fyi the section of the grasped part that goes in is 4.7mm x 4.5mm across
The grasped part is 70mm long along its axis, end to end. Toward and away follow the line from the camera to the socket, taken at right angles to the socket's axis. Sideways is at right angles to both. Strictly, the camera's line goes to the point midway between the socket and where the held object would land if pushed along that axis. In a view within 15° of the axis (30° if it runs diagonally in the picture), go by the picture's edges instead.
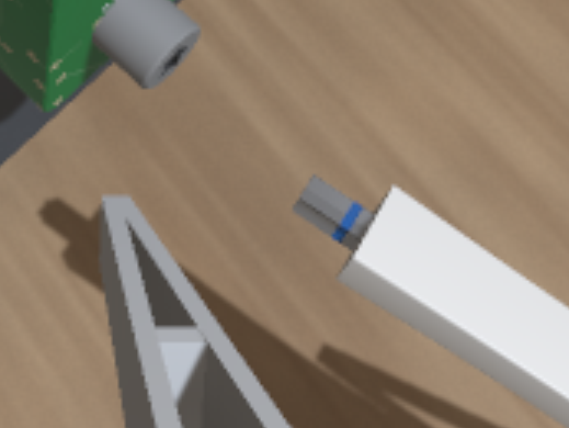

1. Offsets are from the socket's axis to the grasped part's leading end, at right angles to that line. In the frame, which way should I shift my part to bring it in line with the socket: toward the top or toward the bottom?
top
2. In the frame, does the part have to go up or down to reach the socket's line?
It has to go up in the frame.
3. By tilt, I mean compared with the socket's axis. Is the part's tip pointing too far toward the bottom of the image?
Yes
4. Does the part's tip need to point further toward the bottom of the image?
No
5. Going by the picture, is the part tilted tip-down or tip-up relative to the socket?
tip-down
